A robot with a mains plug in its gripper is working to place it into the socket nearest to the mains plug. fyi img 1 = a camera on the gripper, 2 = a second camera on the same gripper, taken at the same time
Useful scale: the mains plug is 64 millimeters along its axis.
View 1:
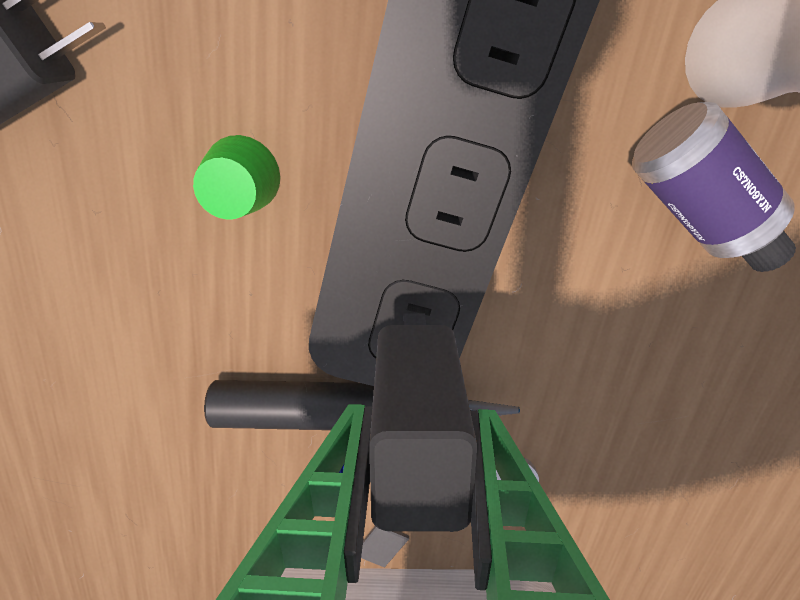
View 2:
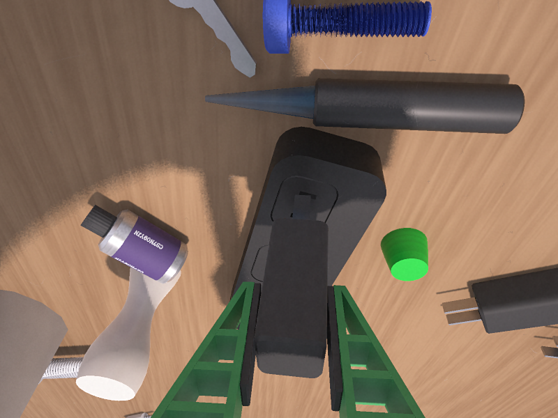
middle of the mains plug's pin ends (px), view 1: x=414, y=334
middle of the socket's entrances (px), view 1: x=413, y=327
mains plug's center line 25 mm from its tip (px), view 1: x=416, y=379
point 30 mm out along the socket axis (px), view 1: x=414, y=386
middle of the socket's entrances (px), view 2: x=303, y=206
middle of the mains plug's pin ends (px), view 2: x=302, y=207
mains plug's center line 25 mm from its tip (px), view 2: x=298, y=255
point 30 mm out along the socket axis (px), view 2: x=299, y=262
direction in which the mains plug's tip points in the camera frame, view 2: [0.11, -0.71, 0.70]
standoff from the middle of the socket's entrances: 2 mm
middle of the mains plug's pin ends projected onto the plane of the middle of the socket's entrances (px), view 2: x=302, y=204
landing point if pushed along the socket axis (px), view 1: x=414, y=331
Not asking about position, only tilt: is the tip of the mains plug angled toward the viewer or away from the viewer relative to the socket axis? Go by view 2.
toward
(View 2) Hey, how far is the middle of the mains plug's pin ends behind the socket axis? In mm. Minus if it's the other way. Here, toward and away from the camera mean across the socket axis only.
-1
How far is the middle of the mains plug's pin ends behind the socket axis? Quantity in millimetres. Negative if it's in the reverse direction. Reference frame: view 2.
-1
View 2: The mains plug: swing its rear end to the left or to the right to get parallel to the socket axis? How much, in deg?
1 degree right
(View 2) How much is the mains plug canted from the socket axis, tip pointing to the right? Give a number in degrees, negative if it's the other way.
1
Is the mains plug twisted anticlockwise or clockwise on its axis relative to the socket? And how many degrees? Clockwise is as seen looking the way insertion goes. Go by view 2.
16 degrees anticlockwise
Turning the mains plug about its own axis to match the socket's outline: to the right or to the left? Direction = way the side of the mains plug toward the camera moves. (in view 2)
right
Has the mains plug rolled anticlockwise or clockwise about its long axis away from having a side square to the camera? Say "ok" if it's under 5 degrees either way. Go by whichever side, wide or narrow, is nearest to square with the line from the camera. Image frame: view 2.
ok
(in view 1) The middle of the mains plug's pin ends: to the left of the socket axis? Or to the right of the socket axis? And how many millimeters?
0 mm
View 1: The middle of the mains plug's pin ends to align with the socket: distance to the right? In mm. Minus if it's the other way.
0
